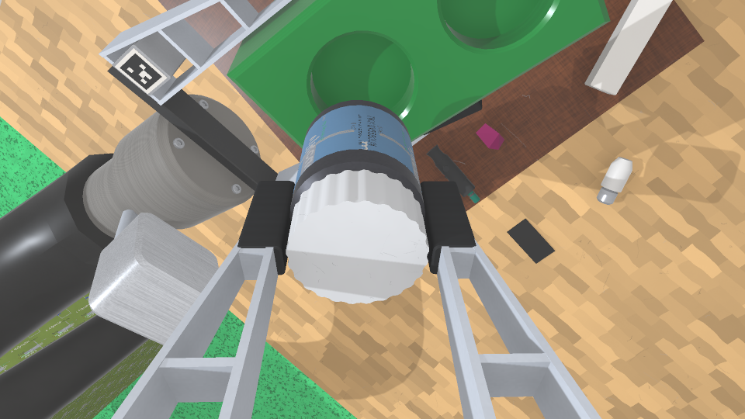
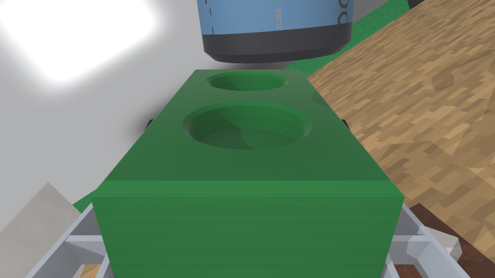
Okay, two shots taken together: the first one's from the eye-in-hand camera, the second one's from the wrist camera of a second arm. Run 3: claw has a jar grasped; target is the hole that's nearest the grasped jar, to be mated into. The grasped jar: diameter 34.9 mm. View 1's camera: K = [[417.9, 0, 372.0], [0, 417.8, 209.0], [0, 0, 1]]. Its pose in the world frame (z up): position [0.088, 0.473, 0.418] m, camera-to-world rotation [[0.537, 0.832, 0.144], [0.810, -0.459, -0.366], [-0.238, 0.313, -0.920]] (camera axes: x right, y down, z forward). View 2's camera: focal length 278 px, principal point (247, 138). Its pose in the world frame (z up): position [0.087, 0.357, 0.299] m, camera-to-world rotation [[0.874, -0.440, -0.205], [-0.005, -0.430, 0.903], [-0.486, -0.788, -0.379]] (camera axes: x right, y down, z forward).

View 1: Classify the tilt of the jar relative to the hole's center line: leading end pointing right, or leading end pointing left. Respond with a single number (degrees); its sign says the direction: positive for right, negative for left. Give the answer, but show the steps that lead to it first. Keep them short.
Leading end at (357, 147)
50 mm back along its center line: (358, 253)
If it were straight, that would be at (363, 265)
The difference has a component of 4.5 px left
At about 4.2 px/mm, that's 4.5 / 4.2 = 1.1 mm
Its back end leans asin(1.1 / 50) = 1° that way, so its leading end points right
Answer: +1
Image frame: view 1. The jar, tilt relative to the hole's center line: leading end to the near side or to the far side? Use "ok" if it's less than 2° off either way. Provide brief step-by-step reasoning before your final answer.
If it were straight, the jar would be seen about 34° from end-on
It's seen about 29° from end-on
Its back end leans 34 - 29 = 5° to the near side, so its leading end points to the far side
Answer: Far side
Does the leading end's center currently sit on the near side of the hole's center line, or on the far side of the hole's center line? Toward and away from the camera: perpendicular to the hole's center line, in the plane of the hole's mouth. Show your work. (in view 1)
View 1: leading end at (357, 147), hole at (362, 87)
View 2: leading end at (275, 52), hole at (247, 120)
Let g be the gap along the axis, d the offset away from view 1's camera, and s the offset to the right in view 1
s ≈ -2.9 mm
In view 1 it looks 18.8 mm out along the axis: 0.45 g + 0.89 d + 0.02 s = 18.8
In view 2 it looks 16.7 mm out along the axis: 0.93 g - 0.2 d + 0.31 s = 16.7
Solving: g = 21.2 mm, d = 10.5 mm
Answer: Far side
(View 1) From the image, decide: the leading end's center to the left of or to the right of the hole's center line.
Left
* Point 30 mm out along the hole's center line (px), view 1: (366, 134)
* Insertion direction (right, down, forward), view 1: [-0.05, -0.68, 0.73]
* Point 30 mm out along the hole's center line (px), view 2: (247, 13)
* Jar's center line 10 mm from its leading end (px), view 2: (274, 8)
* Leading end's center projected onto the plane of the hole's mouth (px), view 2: (272, 130)
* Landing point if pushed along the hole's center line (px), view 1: (356, 114)
